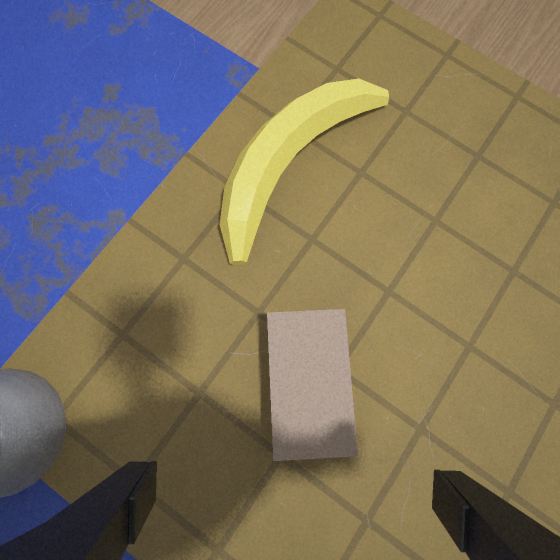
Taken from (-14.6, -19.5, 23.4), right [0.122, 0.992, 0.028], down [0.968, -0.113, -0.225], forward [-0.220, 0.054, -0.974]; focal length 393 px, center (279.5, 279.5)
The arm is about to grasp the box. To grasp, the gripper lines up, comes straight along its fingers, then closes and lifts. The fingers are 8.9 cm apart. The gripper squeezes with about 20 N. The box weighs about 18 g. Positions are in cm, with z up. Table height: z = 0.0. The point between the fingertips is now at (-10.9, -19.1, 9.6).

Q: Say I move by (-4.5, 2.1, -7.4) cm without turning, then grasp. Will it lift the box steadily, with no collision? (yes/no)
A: yes

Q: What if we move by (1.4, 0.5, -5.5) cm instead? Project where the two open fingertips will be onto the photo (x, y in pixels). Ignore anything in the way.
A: (203, 480) and (399, 485)

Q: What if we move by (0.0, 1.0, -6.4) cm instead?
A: (215, 441) and (399, 447)

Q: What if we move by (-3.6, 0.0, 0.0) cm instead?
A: (151, 367) and (410, 376)
